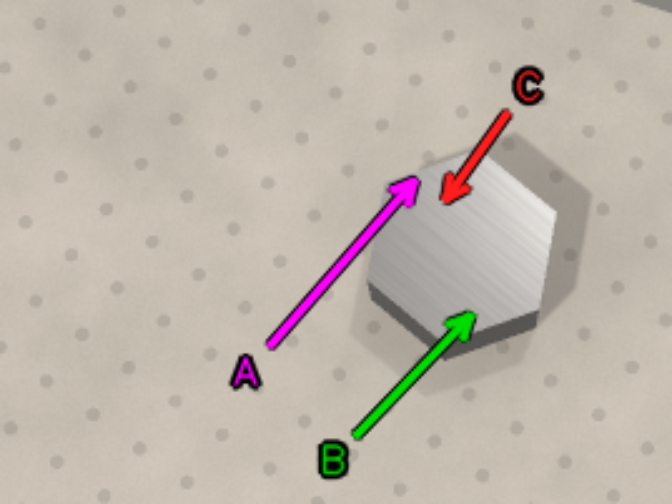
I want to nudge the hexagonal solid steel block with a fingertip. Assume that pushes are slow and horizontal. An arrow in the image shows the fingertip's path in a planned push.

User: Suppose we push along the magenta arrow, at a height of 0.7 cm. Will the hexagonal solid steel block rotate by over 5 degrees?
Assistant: Yes
